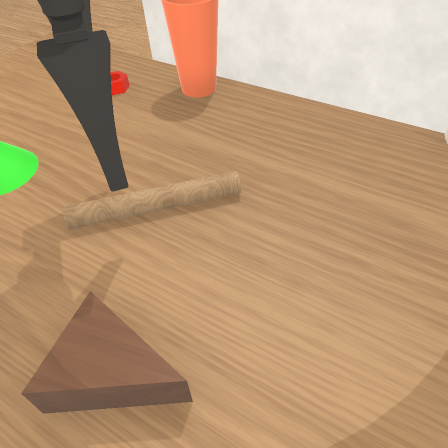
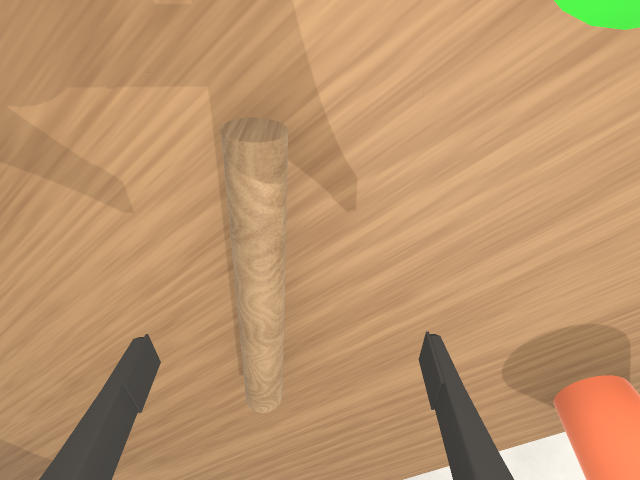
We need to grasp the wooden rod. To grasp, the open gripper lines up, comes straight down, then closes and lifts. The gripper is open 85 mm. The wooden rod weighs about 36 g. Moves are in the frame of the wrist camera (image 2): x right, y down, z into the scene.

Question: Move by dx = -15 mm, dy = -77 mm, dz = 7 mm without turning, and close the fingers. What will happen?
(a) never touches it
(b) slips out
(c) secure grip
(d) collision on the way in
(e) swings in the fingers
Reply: c

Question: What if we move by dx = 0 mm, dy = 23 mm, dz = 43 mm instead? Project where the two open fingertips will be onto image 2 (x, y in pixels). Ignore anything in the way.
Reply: (199, 371) and (394, 369)

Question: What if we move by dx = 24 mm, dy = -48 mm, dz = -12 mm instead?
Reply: (221, 191) and (517, 189)

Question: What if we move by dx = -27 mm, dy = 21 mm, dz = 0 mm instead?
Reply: (70, 413) and (337, 411)

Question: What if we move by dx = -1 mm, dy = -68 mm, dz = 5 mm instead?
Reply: (160, 140) and (415, 138)

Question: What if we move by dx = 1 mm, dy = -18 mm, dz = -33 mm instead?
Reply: (92, 312) and (467, 308)

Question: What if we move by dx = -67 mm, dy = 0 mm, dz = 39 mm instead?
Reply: (38, 321) and (239, 319)

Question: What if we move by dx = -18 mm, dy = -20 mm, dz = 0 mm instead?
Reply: (97, 285) and (364, 283)
